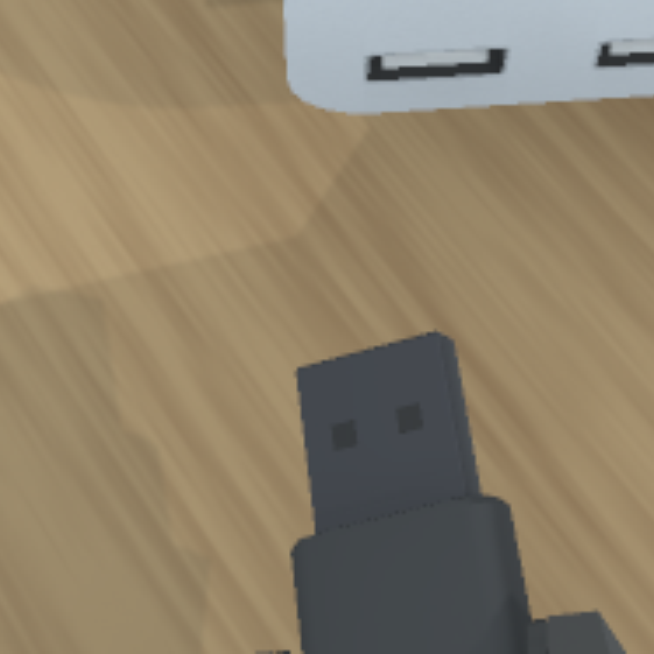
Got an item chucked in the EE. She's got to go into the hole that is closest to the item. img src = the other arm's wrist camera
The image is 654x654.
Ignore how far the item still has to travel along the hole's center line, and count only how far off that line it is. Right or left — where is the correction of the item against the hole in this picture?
Right
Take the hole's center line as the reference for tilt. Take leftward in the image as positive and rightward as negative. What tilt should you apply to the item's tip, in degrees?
-5°
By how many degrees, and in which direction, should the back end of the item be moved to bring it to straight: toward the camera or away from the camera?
5°, toward the camera
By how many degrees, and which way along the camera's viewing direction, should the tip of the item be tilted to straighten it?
5° away from the camera
